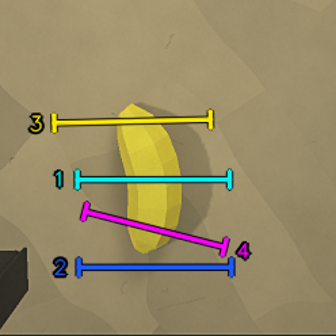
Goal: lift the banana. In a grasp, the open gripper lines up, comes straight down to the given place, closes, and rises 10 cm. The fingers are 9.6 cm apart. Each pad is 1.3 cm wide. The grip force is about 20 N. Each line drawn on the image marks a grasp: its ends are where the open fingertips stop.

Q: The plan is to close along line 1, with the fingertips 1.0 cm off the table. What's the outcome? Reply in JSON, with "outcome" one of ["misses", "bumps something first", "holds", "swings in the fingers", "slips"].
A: {"outcome": "holds"}
